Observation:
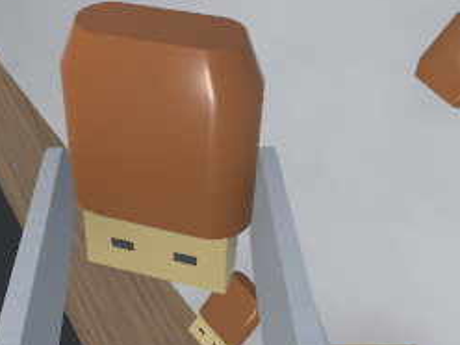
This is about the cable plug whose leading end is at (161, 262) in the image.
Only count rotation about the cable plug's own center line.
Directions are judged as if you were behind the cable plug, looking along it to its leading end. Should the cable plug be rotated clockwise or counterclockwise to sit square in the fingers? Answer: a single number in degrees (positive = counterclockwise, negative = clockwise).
18

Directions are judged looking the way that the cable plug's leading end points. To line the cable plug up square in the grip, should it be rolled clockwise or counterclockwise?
Counterclockwise
